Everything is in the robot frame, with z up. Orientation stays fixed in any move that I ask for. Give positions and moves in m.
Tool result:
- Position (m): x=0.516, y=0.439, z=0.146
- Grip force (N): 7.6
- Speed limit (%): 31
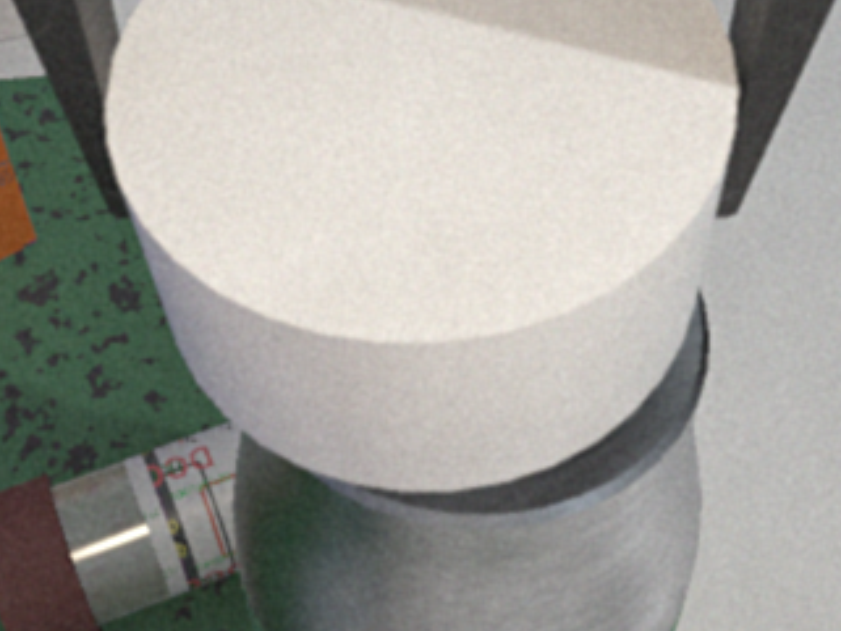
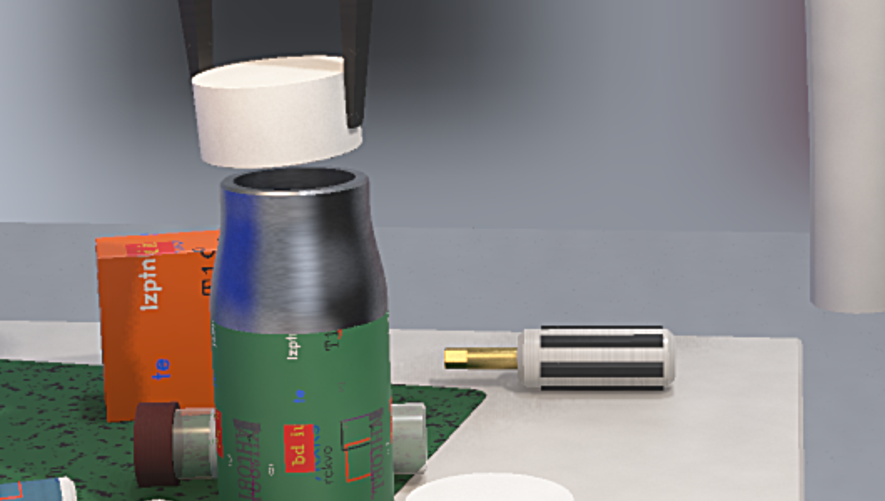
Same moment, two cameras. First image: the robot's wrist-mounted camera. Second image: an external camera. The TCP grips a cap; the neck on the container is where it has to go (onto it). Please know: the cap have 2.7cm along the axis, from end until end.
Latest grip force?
7.6 N
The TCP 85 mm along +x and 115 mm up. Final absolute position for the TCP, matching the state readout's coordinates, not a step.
x=0.601, y=0.439, z=0.261
